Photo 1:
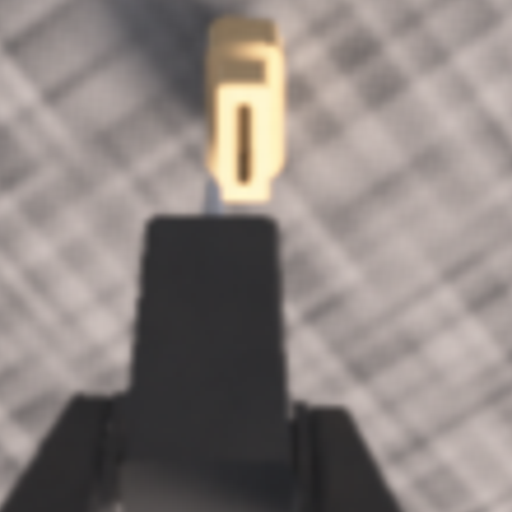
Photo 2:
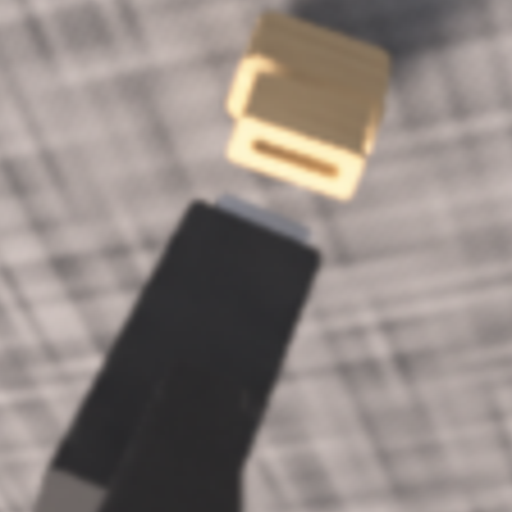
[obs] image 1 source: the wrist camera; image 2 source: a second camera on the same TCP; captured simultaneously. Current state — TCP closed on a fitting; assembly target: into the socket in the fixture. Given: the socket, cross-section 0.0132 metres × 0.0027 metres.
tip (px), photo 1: (213, 219)
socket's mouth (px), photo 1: (243, 144)
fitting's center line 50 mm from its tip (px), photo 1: (208, 480)
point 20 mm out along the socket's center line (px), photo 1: (242, 202)
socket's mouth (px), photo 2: (295, 158)
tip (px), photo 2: (265, 216)
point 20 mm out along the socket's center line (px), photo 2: (276, 247)
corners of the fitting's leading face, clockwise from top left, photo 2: (223, 191), (313, 228), (307, 241), (218, 204)
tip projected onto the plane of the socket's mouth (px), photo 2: (285, 131)
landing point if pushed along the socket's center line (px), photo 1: (217, 161)
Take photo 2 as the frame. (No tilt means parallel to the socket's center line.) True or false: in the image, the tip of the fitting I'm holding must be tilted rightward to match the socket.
False
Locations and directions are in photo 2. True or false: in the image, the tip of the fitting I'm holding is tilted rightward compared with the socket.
True
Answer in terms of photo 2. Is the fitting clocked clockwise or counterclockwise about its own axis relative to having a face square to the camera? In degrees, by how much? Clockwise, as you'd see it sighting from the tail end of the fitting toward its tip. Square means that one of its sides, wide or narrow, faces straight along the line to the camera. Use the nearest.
counterclockwise, 3°
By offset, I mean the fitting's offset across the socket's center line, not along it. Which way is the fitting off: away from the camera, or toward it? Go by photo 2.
toward
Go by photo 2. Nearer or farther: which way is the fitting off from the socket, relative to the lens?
Nearer
